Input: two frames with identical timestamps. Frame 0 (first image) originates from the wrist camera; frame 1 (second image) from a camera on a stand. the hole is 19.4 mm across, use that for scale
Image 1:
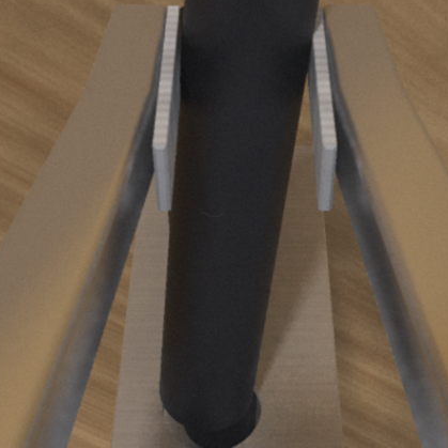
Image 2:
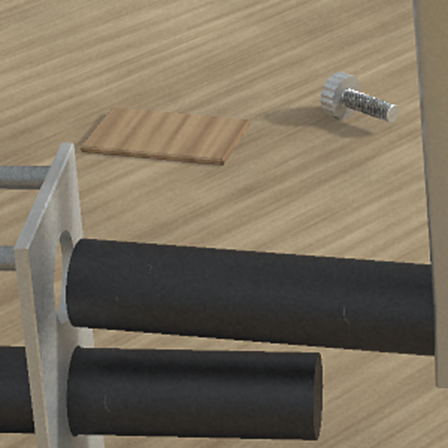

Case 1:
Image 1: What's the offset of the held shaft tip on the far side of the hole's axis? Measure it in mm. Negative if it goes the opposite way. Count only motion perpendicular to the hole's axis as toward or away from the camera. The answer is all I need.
2.2

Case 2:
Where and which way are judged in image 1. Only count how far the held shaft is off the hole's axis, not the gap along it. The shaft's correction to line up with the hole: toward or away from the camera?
Toward

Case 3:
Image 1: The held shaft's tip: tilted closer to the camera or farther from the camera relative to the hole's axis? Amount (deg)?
0°

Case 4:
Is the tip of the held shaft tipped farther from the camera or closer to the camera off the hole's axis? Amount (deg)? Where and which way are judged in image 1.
0°

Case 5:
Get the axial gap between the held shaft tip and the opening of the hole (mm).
2.7 mm

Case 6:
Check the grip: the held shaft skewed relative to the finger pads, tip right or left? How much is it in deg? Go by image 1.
left, 5°

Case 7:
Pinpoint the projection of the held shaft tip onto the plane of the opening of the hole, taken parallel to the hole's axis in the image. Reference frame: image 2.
(66, 282)

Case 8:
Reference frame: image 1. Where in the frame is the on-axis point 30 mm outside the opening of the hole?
(208, 309)

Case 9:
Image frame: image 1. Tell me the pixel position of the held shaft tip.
(206, 388)

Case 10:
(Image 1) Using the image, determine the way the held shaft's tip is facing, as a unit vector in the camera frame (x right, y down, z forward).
[-0.09, 0.79, 0.61]

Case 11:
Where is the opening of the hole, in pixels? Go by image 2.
(64, 276)

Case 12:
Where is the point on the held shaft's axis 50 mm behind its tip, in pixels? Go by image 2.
(315, 301)

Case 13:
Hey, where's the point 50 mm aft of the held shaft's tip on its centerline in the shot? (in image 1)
(227, 210)

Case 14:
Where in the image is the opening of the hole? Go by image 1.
(212, 405)

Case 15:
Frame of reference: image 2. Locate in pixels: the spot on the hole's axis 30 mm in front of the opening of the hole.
(208, 279)

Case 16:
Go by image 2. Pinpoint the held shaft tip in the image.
(79, 282)

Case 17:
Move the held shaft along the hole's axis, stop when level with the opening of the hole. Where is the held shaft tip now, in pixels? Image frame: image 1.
(206, 396)

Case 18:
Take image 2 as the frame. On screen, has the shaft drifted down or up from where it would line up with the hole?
Down

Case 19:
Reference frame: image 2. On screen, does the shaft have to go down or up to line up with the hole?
Up
